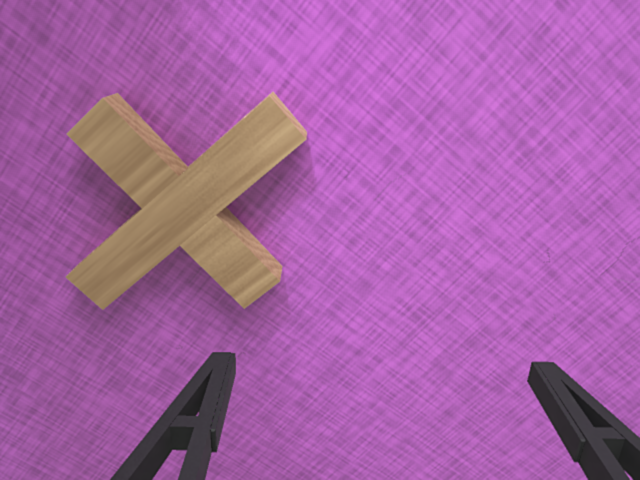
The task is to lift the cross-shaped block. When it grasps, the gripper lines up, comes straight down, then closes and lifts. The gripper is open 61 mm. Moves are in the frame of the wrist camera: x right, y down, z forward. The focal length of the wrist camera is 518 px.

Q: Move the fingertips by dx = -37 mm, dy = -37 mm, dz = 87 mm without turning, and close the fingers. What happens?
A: A finger hits the cross-shaped block on the way in.

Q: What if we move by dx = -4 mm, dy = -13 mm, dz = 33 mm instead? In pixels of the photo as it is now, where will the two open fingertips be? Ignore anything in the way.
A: [241, 285] and [465, 292]

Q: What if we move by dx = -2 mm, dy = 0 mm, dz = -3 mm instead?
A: [224, 366] and [525, 374]

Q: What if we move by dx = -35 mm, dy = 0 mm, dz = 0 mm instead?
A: [66, 362] and [360, 371]

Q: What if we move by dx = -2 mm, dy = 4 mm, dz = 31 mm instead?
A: [245, 350] and [473, 357]

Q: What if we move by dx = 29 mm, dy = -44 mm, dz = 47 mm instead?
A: [360, 178] and [562, 185]
